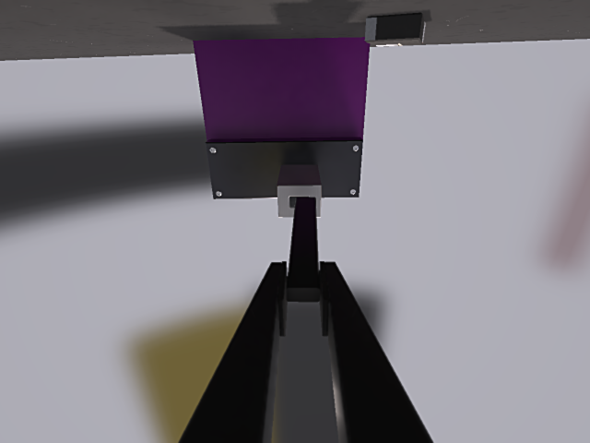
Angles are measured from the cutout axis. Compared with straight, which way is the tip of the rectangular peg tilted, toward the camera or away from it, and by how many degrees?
Toward the camera, 2°
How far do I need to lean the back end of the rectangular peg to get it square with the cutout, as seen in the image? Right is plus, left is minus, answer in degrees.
2°
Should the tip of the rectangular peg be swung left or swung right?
It should be swung left.
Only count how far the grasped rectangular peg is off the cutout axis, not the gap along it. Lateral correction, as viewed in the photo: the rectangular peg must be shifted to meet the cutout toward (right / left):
Left
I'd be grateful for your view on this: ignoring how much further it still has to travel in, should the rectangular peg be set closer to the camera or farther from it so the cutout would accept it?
farther
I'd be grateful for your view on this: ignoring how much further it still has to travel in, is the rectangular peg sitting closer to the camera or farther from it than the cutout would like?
closer
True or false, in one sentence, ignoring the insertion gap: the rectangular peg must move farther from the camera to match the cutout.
True, it must move farther from the camera.
